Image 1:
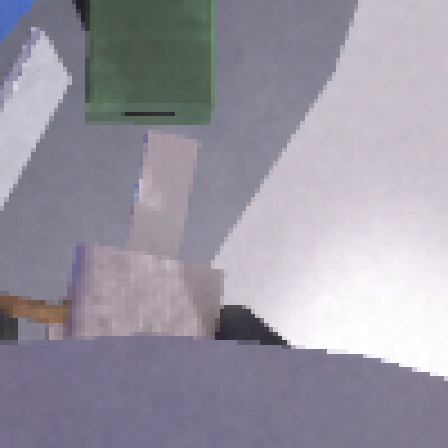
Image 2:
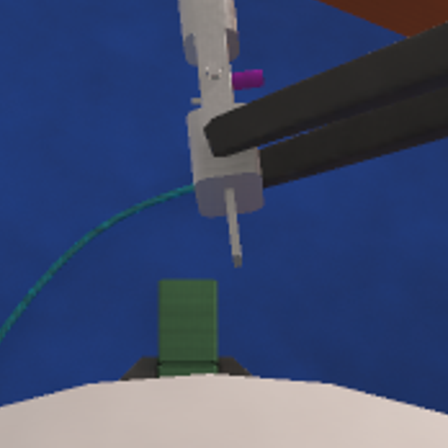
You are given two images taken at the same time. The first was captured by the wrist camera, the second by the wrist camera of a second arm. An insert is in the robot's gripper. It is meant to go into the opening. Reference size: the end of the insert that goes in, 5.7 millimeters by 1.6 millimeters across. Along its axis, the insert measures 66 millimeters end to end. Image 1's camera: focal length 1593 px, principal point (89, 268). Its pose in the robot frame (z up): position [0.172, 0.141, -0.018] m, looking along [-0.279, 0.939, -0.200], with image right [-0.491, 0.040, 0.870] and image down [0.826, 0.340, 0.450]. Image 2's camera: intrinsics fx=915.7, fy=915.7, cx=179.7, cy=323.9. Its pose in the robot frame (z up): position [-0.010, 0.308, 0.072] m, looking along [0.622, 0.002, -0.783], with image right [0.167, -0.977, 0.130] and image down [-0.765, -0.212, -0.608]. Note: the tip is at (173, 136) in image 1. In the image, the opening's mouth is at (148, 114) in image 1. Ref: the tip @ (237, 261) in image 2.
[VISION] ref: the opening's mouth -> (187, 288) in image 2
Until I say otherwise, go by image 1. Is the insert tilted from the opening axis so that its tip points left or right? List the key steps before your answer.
Tip at (173, 136)
20 mm back along its center line: (139, 315)
If it were straight, that would be at (171, 317)
The difference has a component of 32.3 px left
At about 9.22 px/mm, that's 32.3 / 9.22 = 3.5 mm
Its back end leans asin(3.5 / 20) = 10° that way, so its tip points right
=> Right

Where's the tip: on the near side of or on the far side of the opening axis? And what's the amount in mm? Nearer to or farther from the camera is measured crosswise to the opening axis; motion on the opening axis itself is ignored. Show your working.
Image 1: tip at (173, 136), opening at (148, 114)
Image 2: tip at (237, 261), opening at (187, 288)
Let g be the gap along the axis, d the offset away from image 1's camera, and s the offset to the right in image 1
s ≈ 2.8 mm
In image 1 it looks 2.4 mm out along the axis: 0.97 g + 0.23 d = 2.4
In image 2 it looks 9.3 mm across the axis (right is positive): -1.0 d + 0.04 s = 9.3
Solving: g = 4.7 mm, d = -9.2 mm
=> 9.2 mm to the near side

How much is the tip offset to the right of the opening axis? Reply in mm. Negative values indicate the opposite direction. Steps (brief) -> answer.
Tip at (173, 136), opening at (148, 114)
Gap along the axis ≈ 4.7 mm
Pushed straight in, it lands at (173, 94)
Its miss has a component of 24.8 px right
Scale that way ≈ 8.86 px/mm
Offset = 24.8 / 8.86 = 2.8 mm
=> 2.8

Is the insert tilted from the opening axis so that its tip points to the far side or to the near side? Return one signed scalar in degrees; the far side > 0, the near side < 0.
-5
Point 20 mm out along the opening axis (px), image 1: (146, 285)
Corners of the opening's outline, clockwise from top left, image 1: (123, 111), (174, 112), (173, 116), (123, 115)
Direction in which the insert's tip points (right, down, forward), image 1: [0.19, -0.98, 0.04]
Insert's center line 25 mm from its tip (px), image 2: (223, 144)
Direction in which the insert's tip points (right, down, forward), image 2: [0.09, 0.93, -0.34]
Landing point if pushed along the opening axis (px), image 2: (238, 285)
